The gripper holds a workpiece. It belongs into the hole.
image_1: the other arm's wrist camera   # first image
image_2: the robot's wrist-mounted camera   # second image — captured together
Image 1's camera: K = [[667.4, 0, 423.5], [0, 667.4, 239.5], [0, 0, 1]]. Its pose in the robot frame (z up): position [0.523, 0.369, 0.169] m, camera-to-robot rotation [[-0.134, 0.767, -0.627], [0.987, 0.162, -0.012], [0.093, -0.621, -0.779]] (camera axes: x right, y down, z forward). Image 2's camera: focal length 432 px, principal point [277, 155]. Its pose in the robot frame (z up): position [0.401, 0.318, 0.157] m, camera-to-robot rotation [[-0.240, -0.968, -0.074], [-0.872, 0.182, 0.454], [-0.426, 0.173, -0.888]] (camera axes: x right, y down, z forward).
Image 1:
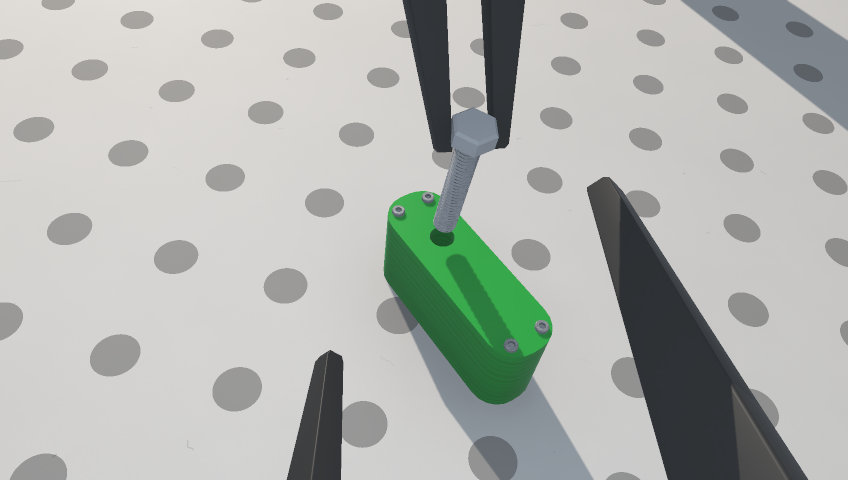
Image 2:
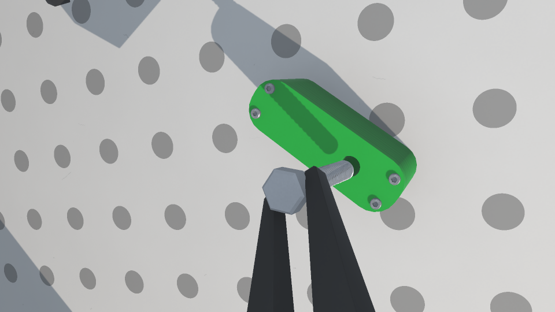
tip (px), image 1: [444, 223]
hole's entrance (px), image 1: [442, 236]
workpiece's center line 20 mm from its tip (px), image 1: [455, 187]
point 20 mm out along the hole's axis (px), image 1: [449, 198]
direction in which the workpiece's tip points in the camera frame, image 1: [-0.15, 0.54, 0.83]
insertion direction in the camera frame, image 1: [-0.09, 0.62, 0.78]
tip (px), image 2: [344, 170]
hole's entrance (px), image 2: [349, 166]
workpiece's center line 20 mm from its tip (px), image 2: [323, 177]
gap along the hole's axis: 7.0 mm
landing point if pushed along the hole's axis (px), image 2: [349, 166]
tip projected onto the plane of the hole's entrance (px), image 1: [442, 236]
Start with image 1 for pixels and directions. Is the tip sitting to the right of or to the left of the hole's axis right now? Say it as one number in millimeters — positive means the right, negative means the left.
0.0
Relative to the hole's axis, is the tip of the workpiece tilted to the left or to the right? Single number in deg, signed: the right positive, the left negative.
-4.3
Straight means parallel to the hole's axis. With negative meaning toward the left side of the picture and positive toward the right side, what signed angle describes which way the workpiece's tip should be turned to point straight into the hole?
+4.3°
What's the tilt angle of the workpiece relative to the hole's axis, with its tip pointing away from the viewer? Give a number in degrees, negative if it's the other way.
4.8
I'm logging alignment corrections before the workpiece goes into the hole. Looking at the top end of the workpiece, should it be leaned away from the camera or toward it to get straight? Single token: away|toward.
away
